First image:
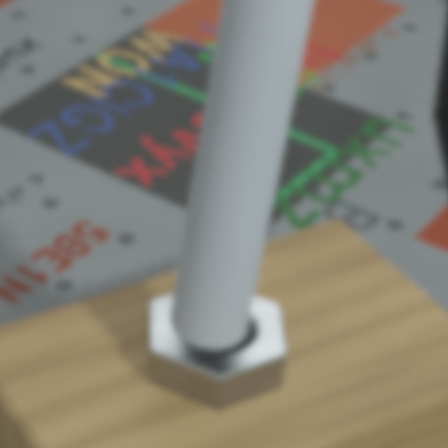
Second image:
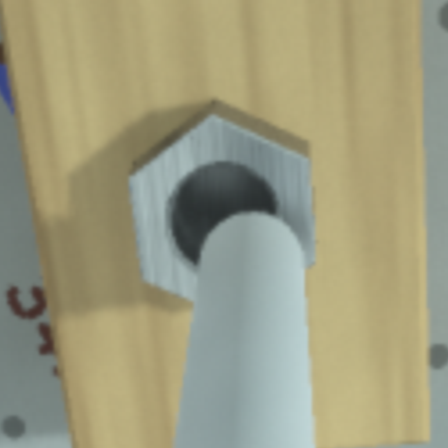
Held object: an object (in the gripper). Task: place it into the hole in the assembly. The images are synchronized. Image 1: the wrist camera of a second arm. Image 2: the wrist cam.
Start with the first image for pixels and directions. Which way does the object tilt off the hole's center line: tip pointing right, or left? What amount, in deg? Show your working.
Tip at [207, 323]
50 mm back along its center line: [251, 90]
If it were straight, that would be at [227, 90]
The difference has a component of 23.6 px right
At about 5.99 px/mm, that's 23.6 / 5.99 = 3.9 mm
Its tail end leans asin(3.9 / 50) = 4° that way, so its tip points left
Answer: 4° left

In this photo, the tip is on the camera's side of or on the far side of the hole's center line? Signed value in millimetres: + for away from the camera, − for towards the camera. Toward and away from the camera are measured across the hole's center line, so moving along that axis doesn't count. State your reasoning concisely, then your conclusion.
The first image: tip at [207, 323], hole at [216, 326]
The second image: tip at [251, 265], hole at [222, 222]
Let g be the gap along the axis, d the offset away from the first image's camera, and s the offset to the right in the first image
s ≈ -1.7 mm
In the first image it looks 0.3 mm out along the axis: 0.78 g + 0.63 d = 0.3
In the second image it looks 4.8 mm across the axis (right is positive): -0.93 d + 0.37 s = 4.8
Solving: g = 5.1 mm, d = -5.8 mm
Answer: -5.8

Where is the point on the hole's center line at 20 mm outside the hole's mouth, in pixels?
[224, 240]

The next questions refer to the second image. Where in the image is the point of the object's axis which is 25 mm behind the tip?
[248, 319]

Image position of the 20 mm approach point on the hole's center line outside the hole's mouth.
[215, 273]

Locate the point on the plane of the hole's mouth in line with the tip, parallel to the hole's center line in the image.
[252, 253]

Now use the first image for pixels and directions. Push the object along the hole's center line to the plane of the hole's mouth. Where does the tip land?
[206, 344]

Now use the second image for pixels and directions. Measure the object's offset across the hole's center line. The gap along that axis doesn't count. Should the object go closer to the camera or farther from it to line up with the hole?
Closer

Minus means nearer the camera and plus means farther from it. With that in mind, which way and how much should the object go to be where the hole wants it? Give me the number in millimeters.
-3.9 mm
